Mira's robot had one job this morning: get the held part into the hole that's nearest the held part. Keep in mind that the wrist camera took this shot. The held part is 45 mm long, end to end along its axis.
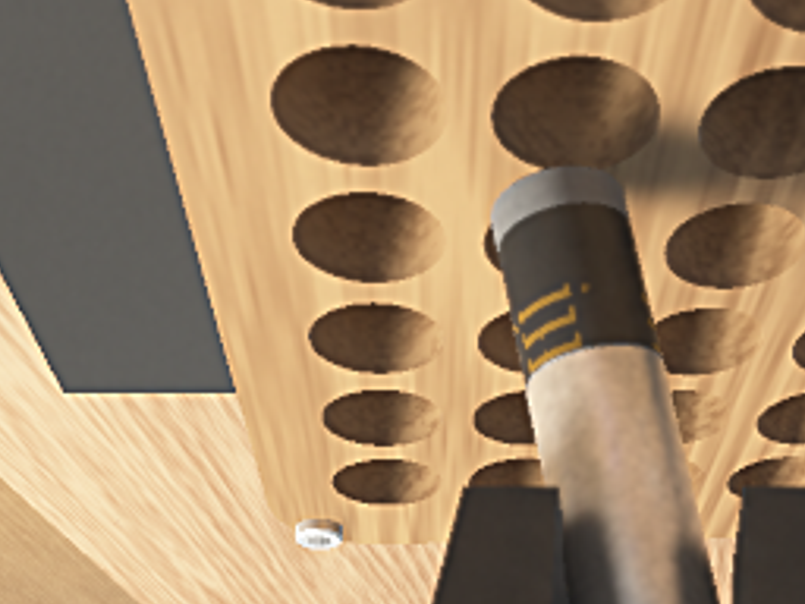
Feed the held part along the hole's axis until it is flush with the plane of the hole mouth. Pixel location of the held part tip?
(553, 160)
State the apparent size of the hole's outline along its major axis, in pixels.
169
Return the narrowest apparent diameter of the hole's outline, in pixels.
116
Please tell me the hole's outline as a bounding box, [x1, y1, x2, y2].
[491, 55, 660, 172]
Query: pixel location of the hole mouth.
(576, 117)
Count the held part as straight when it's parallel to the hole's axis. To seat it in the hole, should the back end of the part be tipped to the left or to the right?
left
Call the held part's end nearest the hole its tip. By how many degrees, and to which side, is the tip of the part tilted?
7° to the left
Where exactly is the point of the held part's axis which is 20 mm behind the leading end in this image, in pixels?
(608, 438)
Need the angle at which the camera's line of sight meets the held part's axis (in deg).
57
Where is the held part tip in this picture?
(556, 203)
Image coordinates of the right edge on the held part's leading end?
(620, 192)
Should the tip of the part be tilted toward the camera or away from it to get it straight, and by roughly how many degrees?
Away from the camera, 4°
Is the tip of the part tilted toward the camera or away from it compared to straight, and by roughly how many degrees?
Toward the camera, 4°
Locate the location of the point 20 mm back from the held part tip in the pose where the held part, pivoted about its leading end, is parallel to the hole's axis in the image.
(573, 435)
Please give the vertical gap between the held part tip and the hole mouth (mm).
4.0
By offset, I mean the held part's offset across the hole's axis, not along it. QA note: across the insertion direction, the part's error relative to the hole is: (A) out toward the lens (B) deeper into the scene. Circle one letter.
B
